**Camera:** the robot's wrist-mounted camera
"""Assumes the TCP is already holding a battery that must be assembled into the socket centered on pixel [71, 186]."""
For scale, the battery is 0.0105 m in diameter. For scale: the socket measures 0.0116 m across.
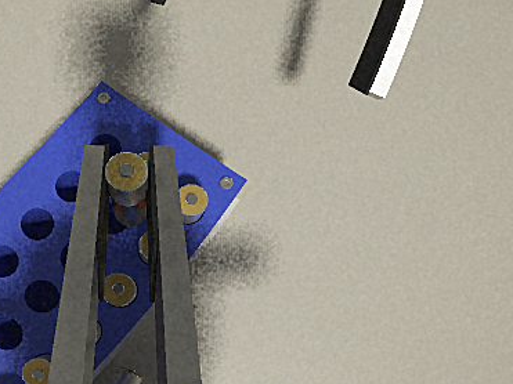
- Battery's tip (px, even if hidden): [131, 211]
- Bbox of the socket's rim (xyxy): [55, 170, 88, 202]
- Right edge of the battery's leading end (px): [146, 210]
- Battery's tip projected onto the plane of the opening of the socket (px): [131, 216]
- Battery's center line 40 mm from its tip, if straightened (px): [128, 180]
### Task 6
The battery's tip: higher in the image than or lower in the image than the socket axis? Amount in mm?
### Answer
Lower, 10.8 mm
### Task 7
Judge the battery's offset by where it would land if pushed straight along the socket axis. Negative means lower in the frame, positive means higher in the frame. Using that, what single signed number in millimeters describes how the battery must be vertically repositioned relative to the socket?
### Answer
+10.8 mm
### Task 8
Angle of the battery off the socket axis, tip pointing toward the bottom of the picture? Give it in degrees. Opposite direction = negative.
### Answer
+2
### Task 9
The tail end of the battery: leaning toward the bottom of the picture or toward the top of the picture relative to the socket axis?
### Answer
Up
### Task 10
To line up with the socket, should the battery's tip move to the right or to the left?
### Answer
Left
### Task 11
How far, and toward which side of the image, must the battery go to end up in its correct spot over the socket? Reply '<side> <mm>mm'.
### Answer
left 20.5mm
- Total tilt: 2 degrees
